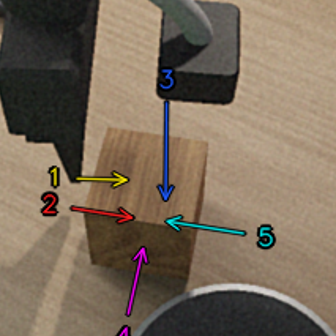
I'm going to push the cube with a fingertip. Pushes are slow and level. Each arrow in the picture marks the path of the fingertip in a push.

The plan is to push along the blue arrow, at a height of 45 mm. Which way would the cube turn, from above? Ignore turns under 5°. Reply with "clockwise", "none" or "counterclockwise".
clockwise
